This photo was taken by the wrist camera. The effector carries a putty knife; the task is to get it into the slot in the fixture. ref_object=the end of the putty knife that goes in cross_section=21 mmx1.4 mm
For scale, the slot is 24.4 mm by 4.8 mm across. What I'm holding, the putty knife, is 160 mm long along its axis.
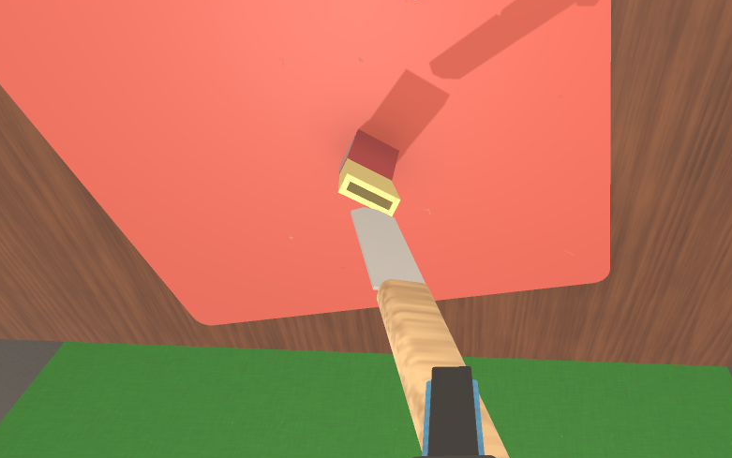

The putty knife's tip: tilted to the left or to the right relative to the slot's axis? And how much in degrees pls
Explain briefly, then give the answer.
Tip at (370, 208)
50 mm back along its center line: (389, 258)
If it were straight, that would be at (375, 237)
The difference has a component of 12.9 px to the right
At about 2.57 px/mm, that's 12.9 / 2.57 = 5.0 mm
Its back end leans asin(5.0 / 50) = 6° that way, so its tip points to the left
=> Left, 6°
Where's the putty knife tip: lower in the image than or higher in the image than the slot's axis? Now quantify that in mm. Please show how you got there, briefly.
Tip at (370, 208), slot at (369, 196)
Gap along the axis ≈ 16.8 mm
Pushed straight in, it lands at (368, 201)
Its miss has a component of 5.5 px toward the bottom of the picture
Scale that way ≈ 1.91 px/mm
Offset = 5.5 / 1.91 = 2.9 mm
=> Lower, 2.9 mm
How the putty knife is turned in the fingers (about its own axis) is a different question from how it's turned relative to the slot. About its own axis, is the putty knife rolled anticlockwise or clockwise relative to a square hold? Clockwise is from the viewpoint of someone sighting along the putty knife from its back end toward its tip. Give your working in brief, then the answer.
Across its tip, its midline runs from (363, 207) to (376, 210)
Square in the fingers, that would run from (363, 209) to (377, 208)
So it's rolled about 17° clockwise
=> Clockwise
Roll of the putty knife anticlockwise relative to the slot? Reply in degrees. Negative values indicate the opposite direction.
+13
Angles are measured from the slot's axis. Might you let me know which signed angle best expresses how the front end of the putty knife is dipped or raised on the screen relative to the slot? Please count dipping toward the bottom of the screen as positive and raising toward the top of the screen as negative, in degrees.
-11°
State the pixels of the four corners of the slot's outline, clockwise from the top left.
(350, 181), (393, 202), (389, 210), (345, 189)
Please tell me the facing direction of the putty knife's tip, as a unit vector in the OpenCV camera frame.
[-0.29, -0.45, 0.84]
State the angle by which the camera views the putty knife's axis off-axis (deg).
25°
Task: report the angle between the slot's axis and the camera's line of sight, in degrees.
12°
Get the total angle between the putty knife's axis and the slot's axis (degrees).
12°
